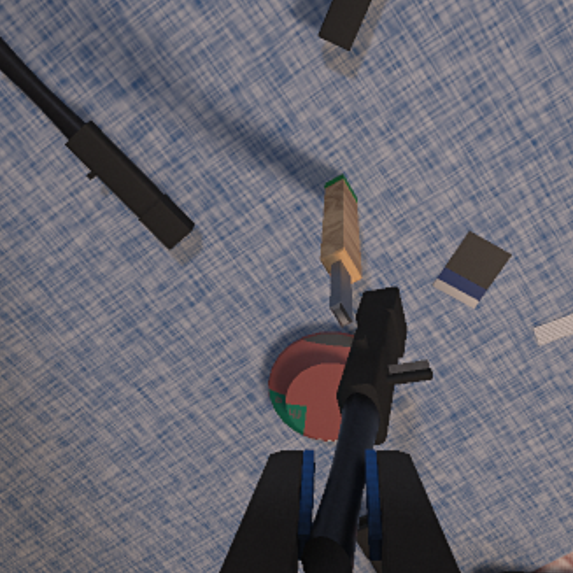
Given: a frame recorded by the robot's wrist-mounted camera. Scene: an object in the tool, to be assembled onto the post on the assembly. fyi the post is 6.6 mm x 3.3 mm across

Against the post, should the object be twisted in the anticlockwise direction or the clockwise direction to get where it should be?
anticlockwise
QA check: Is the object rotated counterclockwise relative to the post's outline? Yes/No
No
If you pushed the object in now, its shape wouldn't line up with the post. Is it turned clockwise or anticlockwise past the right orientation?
It's turned clockwise past it.
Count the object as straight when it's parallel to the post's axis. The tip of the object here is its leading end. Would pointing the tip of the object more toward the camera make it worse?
No
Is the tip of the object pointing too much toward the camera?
No
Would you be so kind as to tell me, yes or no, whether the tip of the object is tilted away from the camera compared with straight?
Yes
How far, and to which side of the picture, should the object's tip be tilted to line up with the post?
8° to the left
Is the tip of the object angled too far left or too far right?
Too far right
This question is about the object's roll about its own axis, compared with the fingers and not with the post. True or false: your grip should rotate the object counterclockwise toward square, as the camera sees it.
False
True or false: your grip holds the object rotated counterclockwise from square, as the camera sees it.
True
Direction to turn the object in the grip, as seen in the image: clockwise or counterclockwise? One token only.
clockwise
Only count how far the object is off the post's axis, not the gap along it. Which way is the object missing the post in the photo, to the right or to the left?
It's missing it to the right.
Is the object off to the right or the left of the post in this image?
The right
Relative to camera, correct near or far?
Far
